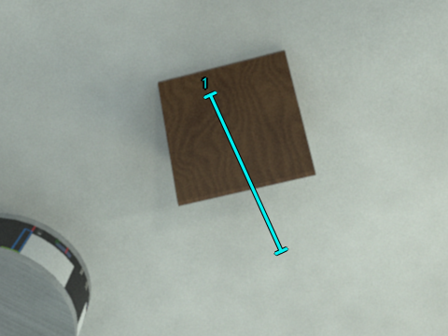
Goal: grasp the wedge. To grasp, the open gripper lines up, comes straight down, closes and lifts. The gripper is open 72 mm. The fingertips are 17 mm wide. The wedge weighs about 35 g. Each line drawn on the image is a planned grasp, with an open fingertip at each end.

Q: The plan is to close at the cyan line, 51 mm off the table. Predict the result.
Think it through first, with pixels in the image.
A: Open fingertips: (210, 95) and (281, 251)
Way in: clear.
Between the pads: nothing. They close 11 mm short of it.
Answer: The fingers miss it, and close on air.
